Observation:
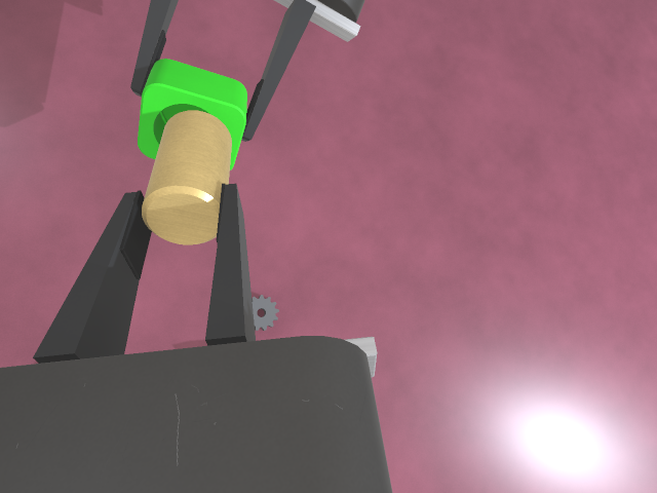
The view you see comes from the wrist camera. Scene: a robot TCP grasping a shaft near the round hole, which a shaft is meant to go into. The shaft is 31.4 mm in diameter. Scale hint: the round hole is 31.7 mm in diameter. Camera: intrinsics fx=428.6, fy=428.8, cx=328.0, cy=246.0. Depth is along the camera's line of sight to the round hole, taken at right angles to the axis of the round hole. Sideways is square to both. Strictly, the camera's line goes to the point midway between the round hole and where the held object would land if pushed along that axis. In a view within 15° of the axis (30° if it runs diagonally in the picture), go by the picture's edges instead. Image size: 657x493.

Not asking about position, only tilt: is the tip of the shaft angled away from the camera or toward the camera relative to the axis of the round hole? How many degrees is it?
0 degrees
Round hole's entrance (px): (188, 134)
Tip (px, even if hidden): (198, 138)
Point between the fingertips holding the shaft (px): (187, 202)
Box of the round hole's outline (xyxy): [153, 103, 222, 161]
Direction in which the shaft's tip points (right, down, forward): [-0.11, -0.73, 0.68]
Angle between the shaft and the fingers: 0 degrees
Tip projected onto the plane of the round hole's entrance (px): (199, 135)
